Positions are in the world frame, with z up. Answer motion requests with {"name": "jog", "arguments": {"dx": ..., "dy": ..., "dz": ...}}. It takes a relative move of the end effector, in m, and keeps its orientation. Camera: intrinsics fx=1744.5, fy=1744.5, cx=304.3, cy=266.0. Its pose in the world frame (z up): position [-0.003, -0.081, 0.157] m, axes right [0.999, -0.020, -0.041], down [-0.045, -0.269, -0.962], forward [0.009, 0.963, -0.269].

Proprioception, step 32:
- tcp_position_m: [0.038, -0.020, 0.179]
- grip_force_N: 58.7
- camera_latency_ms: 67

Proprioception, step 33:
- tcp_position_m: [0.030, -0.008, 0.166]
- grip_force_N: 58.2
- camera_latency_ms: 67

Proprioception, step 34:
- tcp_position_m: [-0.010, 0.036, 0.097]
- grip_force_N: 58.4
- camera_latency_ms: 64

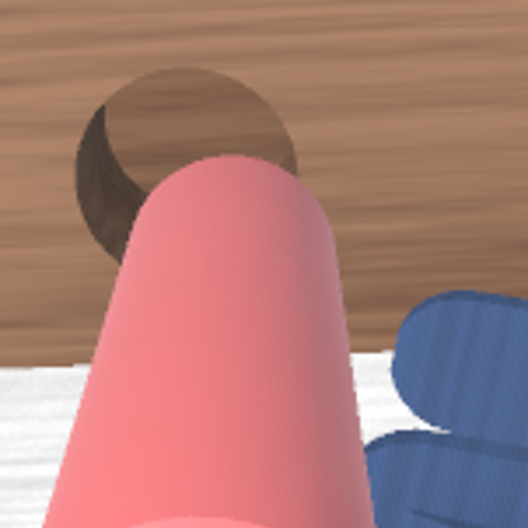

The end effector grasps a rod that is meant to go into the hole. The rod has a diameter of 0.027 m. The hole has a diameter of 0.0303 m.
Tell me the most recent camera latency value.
64 ms
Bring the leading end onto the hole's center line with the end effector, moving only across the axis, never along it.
{"name": "jog", "arguments": {"dx": -0.006, "dy": 0.000, "dz": 0.008}}
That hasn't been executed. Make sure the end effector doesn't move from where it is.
{"name": "jog", "arguments": {"dx": 0.000, "dy": 0.000, "dz": 0.000}}
